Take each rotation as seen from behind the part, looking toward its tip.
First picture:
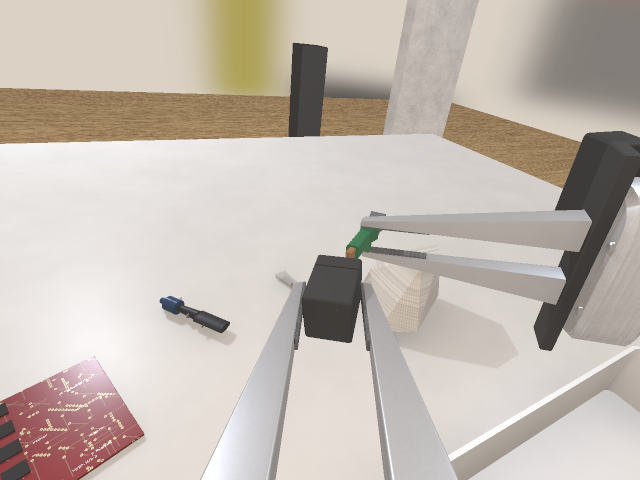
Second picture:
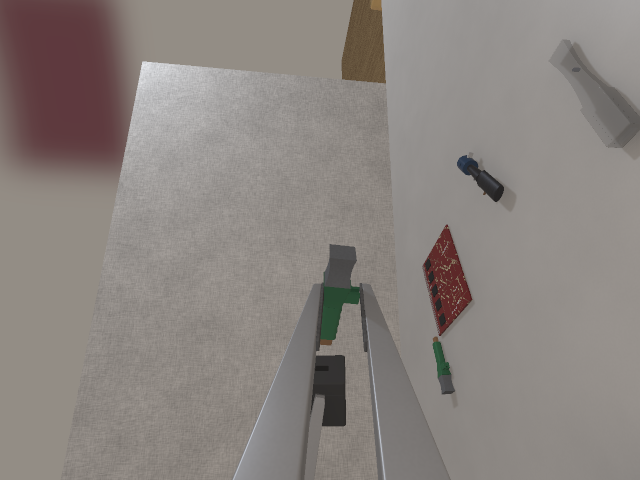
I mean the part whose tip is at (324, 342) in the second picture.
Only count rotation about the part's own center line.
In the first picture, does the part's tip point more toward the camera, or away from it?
Toward
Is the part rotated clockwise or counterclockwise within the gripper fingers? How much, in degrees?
Counterclockwise, 2.6 degrees
